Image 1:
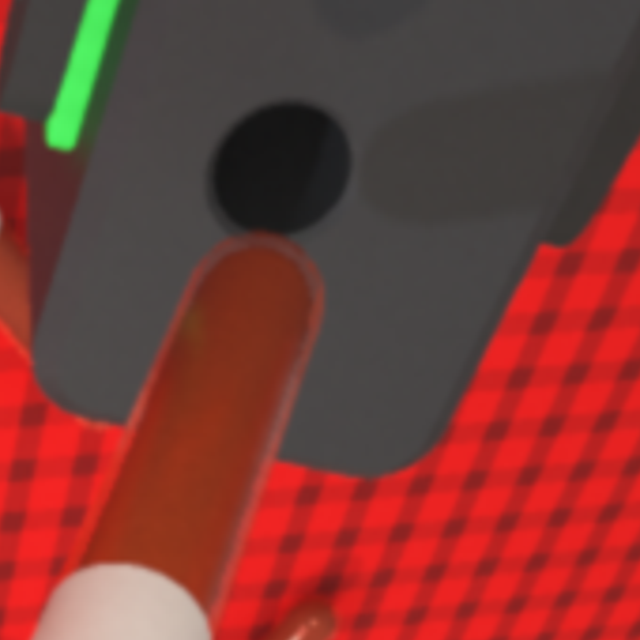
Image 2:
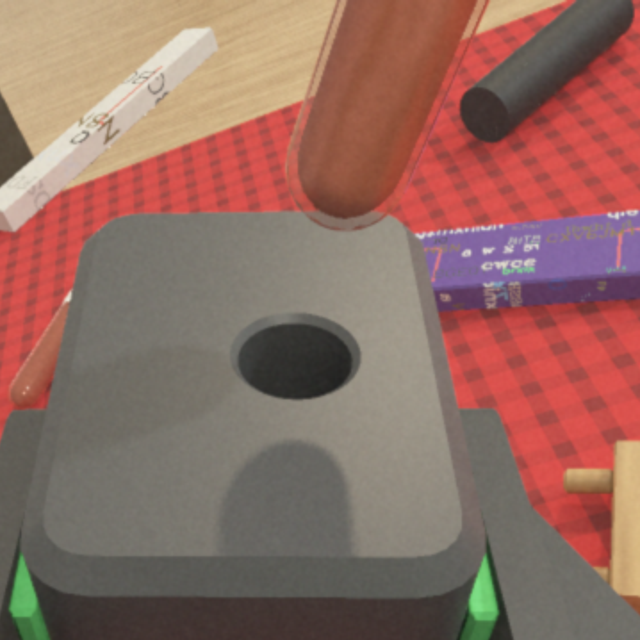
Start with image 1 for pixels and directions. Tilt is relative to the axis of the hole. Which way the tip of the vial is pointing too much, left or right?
It points too much to the right.
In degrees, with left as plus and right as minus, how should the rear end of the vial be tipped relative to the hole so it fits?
-15.4°
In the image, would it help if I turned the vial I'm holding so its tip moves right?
No
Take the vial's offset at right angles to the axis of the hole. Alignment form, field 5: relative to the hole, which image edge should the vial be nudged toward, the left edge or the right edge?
Right edge
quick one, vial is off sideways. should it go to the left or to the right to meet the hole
to the right
